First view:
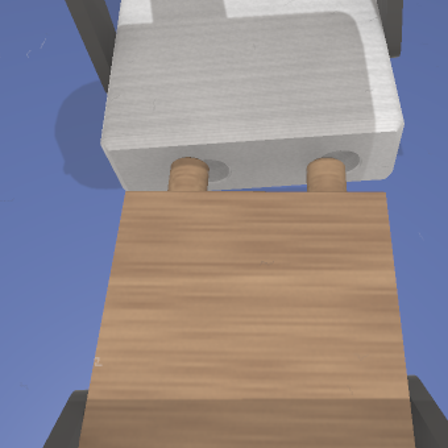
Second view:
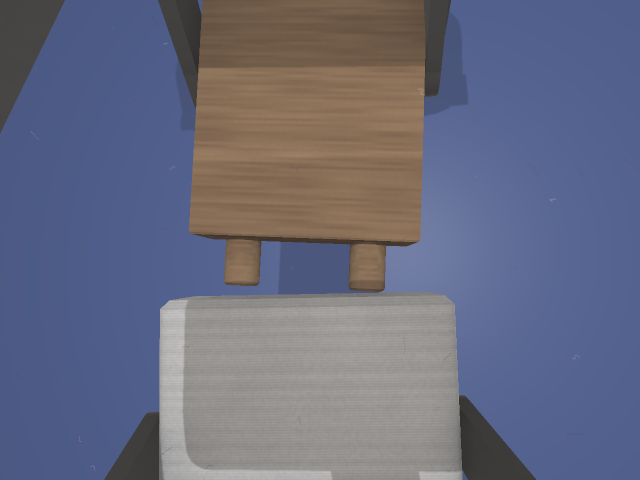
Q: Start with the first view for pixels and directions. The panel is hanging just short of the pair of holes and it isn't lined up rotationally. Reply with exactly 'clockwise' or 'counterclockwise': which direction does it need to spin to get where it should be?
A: counterclockwise
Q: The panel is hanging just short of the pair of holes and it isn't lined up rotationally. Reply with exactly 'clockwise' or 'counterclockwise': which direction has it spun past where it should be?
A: clockwise
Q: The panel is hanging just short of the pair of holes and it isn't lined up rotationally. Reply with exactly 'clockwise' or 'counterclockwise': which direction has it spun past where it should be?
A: clockwise
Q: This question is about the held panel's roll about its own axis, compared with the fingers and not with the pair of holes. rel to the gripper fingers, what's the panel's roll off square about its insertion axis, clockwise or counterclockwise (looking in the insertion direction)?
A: counterclockwise
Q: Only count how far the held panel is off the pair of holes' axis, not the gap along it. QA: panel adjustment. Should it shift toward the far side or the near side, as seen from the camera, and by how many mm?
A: Far side, 4.0 mm
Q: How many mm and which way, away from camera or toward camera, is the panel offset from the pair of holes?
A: 4.0 mm toward the camera.
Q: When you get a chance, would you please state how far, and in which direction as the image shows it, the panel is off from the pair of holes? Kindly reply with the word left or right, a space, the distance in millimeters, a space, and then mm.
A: left 3.4 mm
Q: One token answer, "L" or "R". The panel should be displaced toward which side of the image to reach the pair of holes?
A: R
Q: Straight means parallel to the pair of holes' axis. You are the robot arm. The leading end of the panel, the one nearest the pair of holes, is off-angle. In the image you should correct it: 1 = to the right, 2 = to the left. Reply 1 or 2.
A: 2
